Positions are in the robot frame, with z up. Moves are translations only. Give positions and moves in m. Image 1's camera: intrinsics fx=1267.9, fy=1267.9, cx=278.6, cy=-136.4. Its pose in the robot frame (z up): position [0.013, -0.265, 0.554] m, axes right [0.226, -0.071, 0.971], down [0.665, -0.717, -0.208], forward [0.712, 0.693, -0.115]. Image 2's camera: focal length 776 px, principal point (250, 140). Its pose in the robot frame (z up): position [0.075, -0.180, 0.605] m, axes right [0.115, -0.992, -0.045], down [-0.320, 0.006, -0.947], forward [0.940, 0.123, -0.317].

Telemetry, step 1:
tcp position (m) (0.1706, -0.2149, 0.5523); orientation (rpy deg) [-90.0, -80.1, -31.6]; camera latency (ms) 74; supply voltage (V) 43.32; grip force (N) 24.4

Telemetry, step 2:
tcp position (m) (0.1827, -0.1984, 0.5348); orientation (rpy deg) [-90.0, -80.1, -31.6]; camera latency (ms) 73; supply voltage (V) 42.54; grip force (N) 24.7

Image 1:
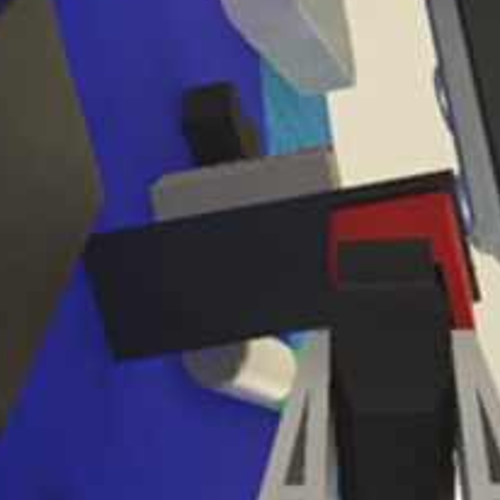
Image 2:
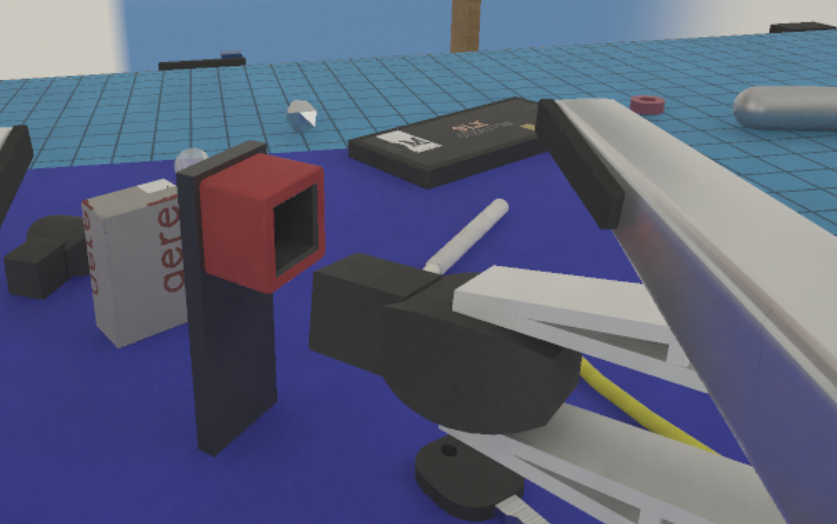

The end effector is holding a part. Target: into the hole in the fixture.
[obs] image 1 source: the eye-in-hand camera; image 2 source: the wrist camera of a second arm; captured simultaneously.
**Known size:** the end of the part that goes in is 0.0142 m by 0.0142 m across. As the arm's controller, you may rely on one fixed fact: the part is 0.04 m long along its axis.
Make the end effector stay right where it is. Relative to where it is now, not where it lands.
(0.0000, 0.0000, 0.0000)
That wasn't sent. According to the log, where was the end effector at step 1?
(0.1706, -0.2149, 0.5523)
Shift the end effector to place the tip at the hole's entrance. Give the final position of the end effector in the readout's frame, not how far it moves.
(0.2126, -0.1905, 0.5342)
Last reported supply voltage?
42.54 V
